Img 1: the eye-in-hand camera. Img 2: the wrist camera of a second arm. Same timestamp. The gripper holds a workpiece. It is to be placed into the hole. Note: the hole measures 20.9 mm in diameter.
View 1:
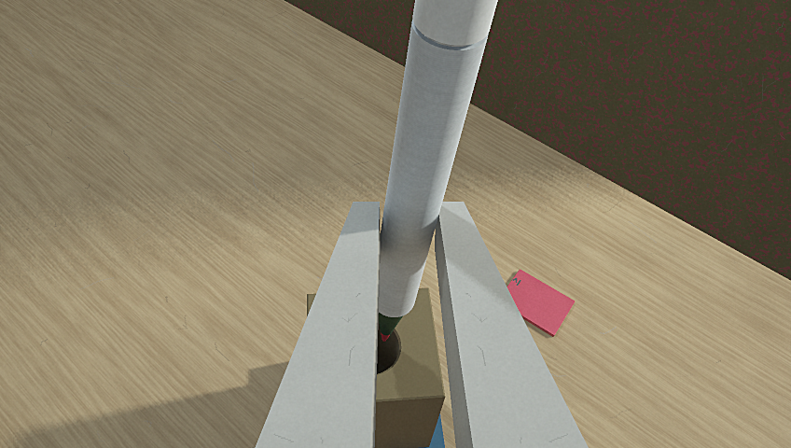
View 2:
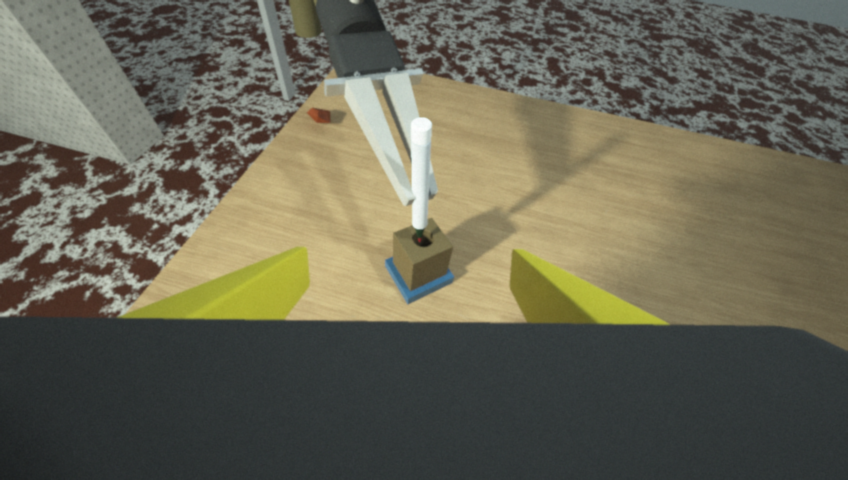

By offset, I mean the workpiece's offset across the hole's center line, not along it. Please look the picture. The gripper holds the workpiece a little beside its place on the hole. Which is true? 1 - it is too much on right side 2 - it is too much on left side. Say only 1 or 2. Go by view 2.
2
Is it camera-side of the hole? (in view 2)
Yes.
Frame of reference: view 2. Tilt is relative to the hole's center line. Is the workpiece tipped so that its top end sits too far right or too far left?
left
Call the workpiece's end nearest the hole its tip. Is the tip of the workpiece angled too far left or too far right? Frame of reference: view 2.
Too far right
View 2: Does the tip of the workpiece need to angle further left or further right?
Further left
